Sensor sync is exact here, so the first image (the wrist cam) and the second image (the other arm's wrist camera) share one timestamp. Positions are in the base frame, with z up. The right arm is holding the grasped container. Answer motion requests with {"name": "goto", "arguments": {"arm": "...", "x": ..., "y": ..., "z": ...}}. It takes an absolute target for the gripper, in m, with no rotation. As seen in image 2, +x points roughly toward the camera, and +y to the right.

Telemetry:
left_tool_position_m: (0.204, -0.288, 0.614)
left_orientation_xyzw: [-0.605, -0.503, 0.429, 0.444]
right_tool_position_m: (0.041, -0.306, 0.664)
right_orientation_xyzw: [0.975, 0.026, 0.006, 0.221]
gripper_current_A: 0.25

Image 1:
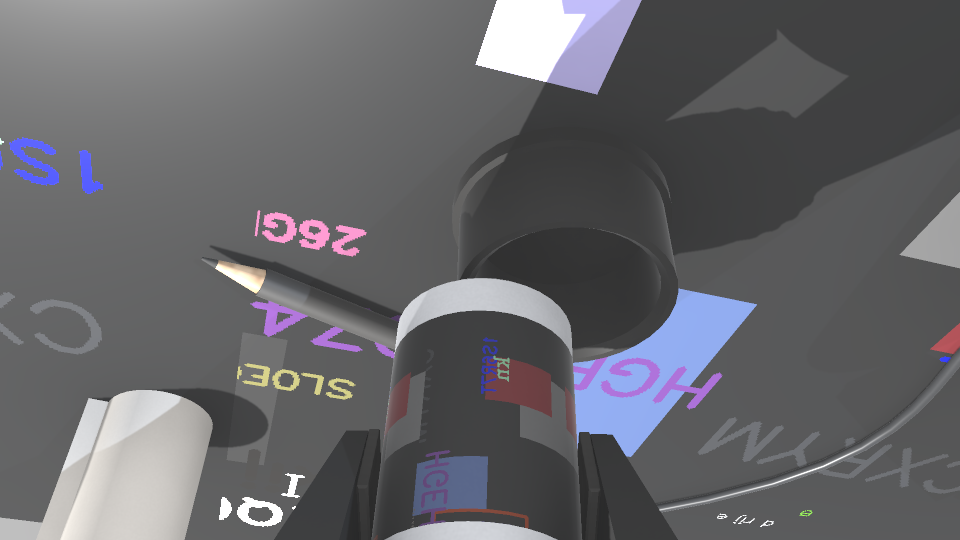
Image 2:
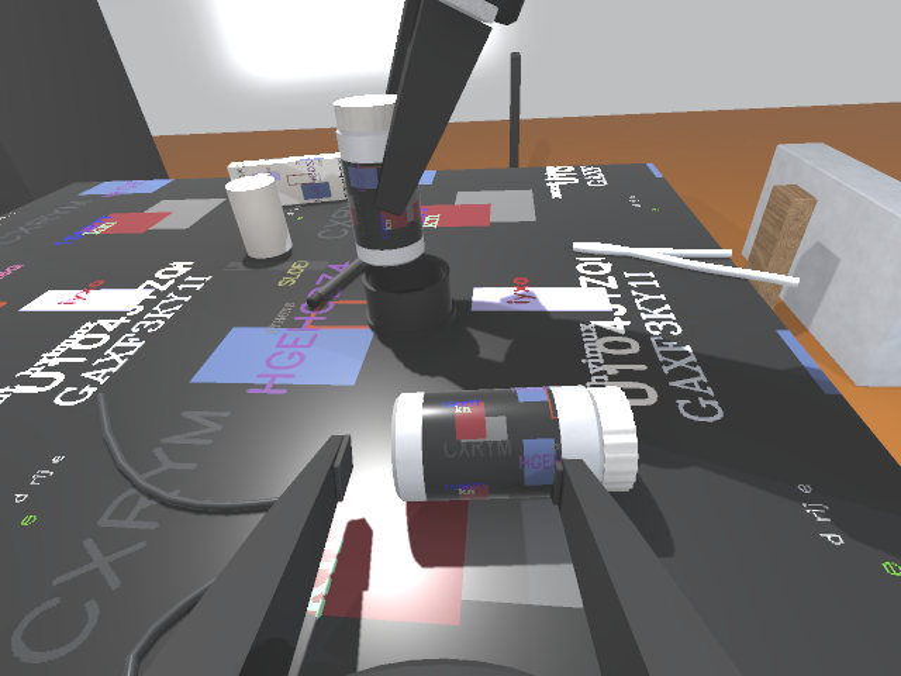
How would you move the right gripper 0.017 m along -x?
{"name": "goto", "arguments": {"arm": "right", "x": 0.024, "y": -0.306, "z": 0.664}}
